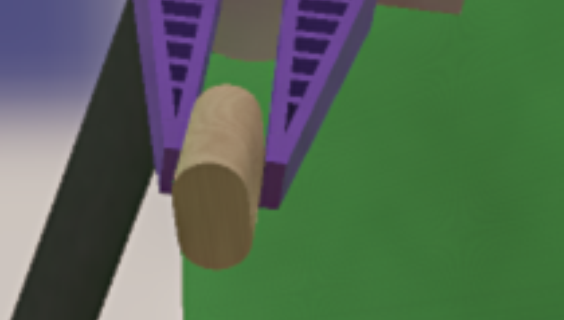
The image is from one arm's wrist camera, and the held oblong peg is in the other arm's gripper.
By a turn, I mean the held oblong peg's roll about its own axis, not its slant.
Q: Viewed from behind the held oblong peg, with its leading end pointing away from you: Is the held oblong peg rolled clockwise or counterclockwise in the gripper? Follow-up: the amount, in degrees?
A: Clockwise, 13.7 deg
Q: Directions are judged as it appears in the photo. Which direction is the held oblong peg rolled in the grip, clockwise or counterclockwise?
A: Counterclockwise
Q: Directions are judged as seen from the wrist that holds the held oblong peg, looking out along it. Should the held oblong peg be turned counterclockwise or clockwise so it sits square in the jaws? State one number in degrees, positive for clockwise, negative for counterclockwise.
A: -13.7
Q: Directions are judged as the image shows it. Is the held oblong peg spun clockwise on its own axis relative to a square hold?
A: No
